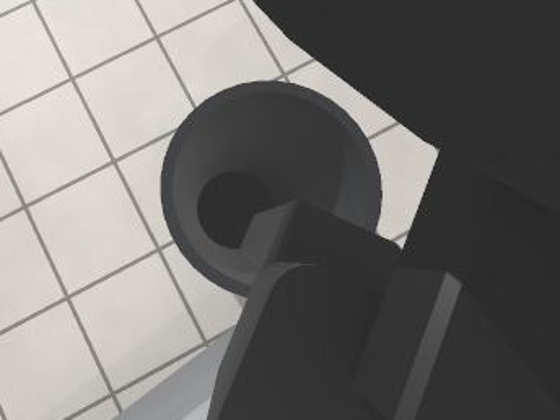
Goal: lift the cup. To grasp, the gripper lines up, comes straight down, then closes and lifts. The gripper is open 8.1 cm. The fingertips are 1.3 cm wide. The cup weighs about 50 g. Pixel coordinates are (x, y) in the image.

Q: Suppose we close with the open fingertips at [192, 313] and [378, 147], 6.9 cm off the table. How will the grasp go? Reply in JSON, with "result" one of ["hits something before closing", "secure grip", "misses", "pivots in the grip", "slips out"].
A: {"result": "secure grip"}
